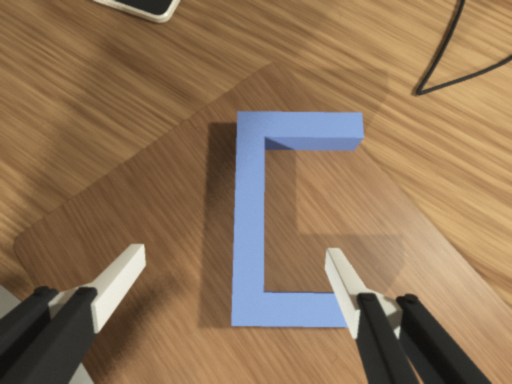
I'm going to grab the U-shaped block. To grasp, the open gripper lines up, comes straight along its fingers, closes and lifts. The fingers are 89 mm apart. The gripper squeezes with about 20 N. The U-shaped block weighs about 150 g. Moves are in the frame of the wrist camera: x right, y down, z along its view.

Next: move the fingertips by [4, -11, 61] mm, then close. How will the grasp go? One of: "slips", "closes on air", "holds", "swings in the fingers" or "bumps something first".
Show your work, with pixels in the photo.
Open fingertips: [181, 222] and [312, 224]
Their height above the table: 32 mm
Way in: clear.
Between the pads: nothing. They close 4 mm short of it.
Answer: closes on air

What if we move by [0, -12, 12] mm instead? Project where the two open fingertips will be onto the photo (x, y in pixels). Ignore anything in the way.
[152, 227] and [320, 230]

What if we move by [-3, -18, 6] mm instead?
[142, 218] and [316, 222]

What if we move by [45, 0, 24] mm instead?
[239, 247] and [396, 250]

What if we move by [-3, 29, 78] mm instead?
[177, 274] and [298, 276]
